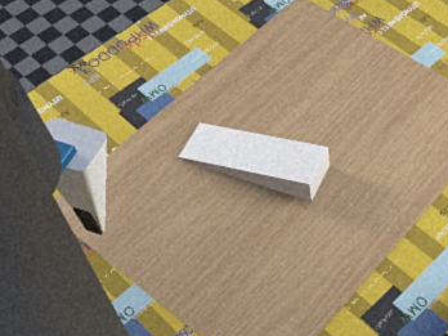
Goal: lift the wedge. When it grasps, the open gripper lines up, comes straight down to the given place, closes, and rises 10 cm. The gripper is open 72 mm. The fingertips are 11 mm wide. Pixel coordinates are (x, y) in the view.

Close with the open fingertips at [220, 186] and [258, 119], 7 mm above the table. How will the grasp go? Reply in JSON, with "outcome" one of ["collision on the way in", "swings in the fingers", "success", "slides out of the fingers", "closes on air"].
{"outcome": "success"}
